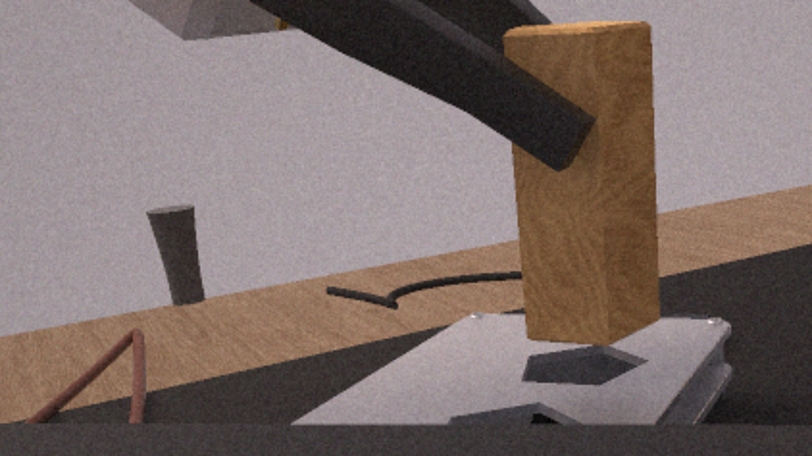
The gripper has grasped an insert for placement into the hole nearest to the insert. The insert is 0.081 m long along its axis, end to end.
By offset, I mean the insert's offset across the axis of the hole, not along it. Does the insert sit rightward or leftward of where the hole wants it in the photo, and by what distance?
Rightward, 3.3 mm
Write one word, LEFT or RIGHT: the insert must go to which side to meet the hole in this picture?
LEFT
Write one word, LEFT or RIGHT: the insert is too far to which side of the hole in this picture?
RIGHT
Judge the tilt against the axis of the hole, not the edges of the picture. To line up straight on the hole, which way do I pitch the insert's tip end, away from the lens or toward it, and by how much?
Toward the lens, 3°
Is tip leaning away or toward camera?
away
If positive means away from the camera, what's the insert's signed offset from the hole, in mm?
-16.0 mm
